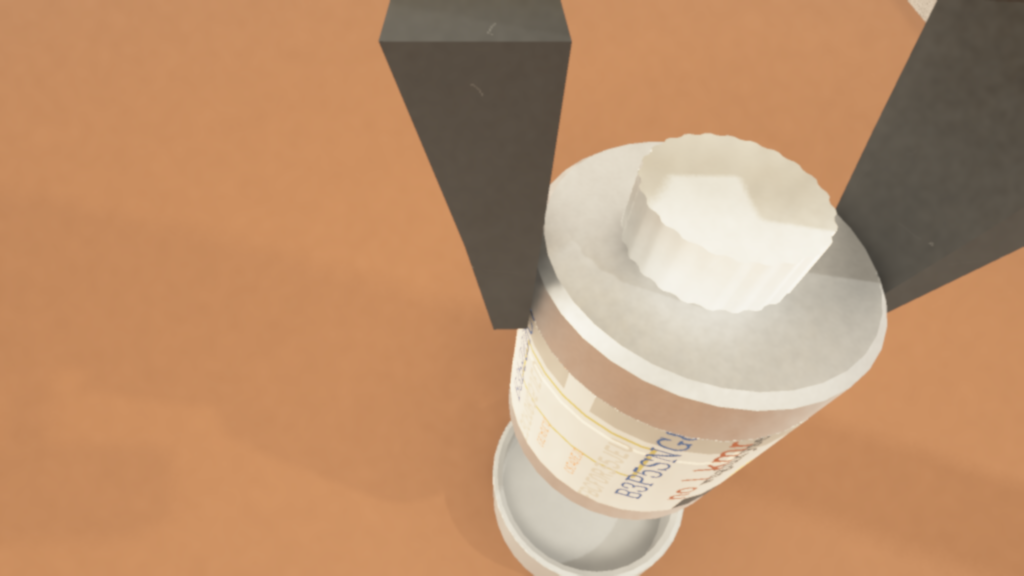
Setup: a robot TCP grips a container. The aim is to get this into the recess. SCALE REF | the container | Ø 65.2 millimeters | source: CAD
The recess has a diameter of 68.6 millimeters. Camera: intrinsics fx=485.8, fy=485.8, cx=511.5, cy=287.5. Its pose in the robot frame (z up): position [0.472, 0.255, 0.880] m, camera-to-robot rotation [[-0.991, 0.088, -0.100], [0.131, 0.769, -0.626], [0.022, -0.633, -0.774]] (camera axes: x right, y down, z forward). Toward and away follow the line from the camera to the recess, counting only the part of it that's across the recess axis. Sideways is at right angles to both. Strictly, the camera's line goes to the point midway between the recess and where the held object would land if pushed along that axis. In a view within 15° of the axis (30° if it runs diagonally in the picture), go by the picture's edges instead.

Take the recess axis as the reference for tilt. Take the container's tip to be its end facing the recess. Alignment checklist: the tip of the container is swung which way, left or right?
left
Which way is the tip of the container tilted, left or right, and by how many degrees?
Left, 3 degrees
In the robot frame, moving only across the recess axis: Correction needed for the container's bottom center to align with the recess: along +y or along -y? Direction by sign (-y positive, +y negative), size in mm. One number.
0
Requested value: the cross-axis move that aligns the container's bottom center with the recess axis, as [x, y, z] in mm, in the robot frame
[-0.4, -0.2, 0.0]
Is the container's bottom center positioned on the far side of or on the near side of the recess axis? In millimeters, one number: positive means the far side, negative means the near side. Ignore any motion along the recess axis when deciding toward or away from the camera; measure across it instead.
0
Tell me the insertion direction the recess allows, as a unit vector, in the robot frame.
[0.00, 0.00, -1.00]
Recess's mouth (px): x=588, y=472
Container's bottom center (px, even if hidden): x=616, y=404
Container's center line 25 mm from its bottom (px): x=638, y=364
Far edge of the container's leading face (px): x=647, y=331
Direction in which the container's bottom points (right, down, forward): [-0.07, 0.61, 0.79]
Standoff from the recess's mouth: 62 mm
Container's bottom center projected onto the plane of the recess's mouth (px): x=587, y=473
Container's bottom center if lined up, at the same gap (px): x=617, y=403
